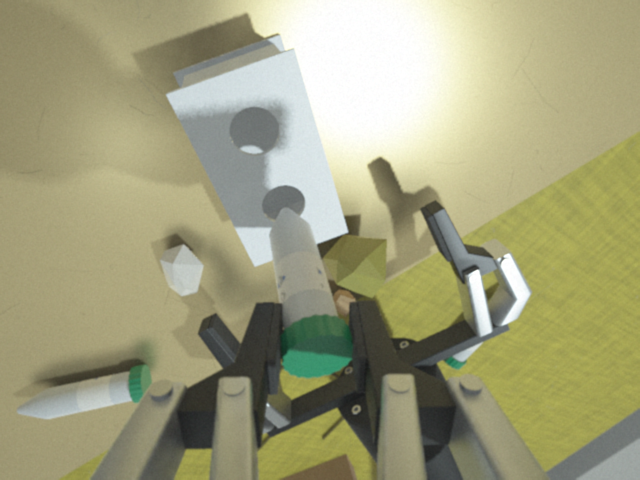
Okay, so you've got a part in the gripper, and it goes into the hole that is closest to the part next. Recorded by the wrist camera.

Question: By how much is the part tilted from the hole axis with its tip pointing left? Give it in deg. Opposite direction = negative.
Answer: -2

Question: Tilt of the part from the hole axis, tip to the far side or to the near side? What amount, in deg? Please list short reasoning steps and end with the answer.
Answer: If it were straight, the part would be seen about 32° from end-on
It's seen about 37° from end-on
Its tail end leans 37 - 32 = 5° to the far side, so its tip points to the near side
=> 5° to the near side

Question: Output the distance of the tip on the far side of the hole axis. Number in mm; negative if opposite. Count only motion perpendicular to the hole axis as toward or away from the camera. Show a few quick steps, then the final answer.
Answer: Tip at [285, 211], hole at [284, 204]
Gap along the axis ≈ 0.3 mm
Pushed straight in, it lands at [285, 211]
Its miss has a component of 6.4 px to the far side
Scale that way ≈ 2.17 px/mm
Offset = 6.4 / 2.17 = 2.9 mm
=> +2.9

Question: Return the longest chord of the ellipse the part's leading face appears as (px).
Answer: 10

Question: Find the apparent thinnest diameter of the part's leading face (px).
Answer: 8

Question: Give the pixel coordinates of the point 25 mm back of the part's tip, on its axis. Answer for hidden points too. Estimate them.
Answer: [295, 253]

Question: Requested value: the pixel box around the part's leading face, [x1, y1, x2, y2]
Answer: [280, 207, 290, 215]

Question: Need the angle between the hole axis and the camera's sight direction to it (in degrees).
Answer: 31

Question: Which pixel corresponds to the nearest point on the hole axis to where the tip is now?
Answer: [284, 205]

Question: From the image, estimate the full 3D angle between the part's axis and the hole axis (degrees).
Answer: 6
